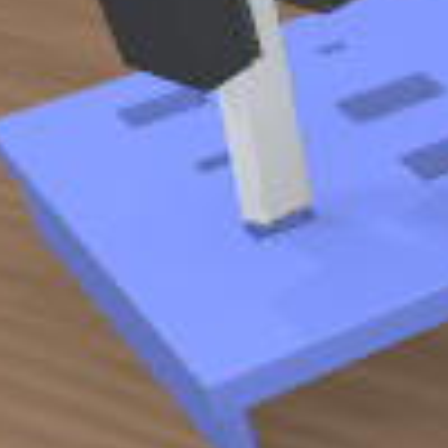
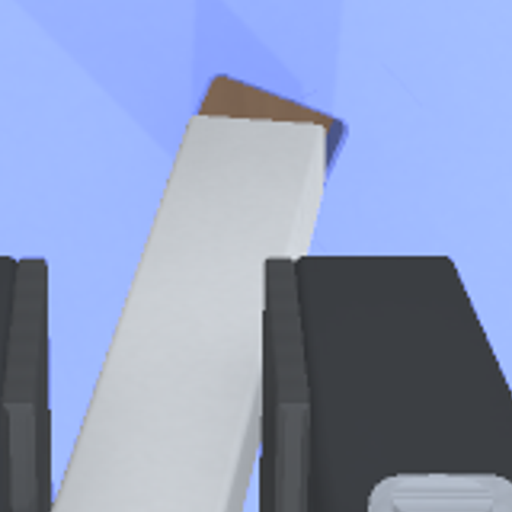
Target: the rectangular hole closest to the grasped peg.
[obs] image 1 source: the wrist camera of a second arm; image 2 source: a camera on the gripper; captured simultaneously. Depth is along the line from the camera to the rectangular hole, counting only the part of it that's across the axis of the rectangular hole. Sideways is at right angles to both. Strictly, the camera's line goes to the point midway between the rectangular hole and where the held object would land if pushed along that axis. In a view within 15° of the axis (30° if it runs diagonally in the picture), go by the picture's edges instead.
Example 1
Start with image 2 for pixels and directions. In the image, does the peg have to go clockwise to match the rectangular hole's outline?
Yes.
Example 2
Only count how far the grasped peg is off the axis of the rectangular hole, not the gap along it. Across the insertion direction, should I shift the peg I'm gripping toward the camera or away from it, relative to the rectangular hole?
I should shift it toward the camera.
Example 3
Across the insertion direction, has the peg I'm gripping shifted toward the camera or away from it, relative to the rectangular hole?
It has shifted away from the camera.
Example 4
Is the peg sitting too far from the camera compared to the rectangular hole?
Yes
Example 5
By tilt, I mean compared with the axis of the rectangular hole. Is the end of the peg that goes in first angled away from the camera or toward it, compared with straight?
toward
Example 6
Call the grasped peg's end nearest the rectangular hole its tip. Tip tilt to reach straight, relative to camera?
5° away from the camera.
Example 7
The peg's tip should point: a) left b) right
a
